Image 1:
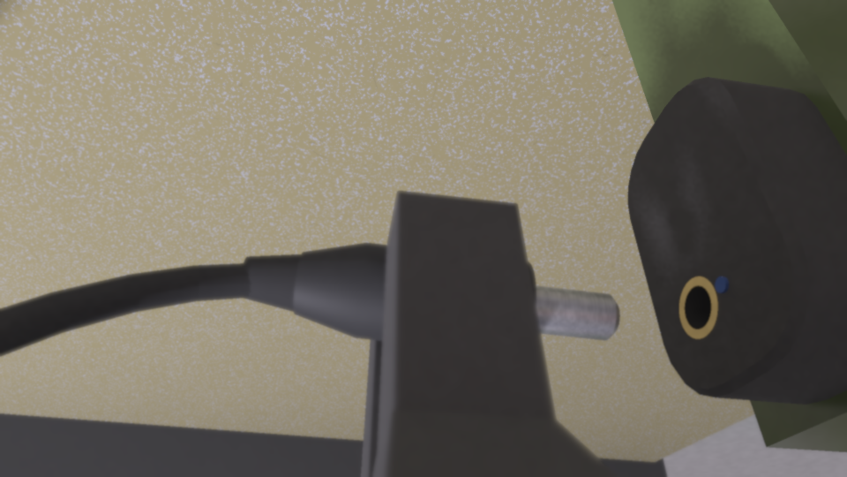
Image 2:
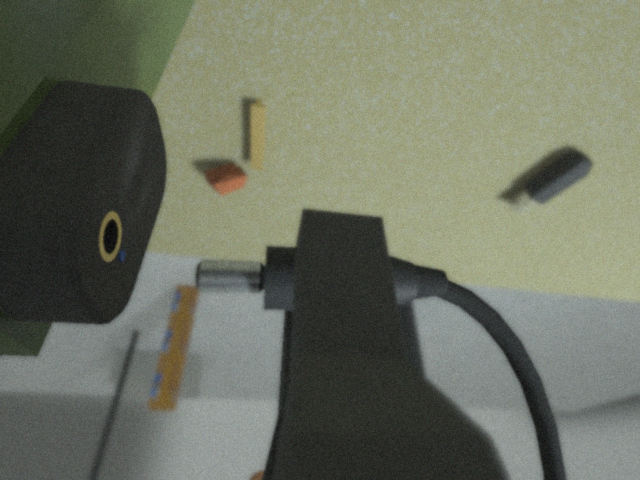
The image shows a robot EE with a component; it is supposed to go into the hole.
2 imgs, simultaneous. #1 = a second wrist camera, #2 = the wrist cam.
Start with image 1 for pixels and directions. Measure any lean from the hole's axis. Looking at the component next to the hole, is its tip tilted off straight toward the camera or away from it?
Its tip is tilted off toward the camera.

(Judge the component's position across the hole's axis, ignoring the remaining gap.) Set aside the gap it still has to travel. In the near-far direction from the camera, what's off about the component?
It's too near the camera.

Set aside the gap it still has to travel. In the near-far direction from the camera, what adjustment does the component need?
Move it farther from the camera.

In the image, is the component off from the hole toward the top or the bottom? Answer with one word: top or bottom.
bottom

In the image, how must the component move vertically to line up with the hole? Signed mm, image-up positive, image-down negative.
+2.2 mm
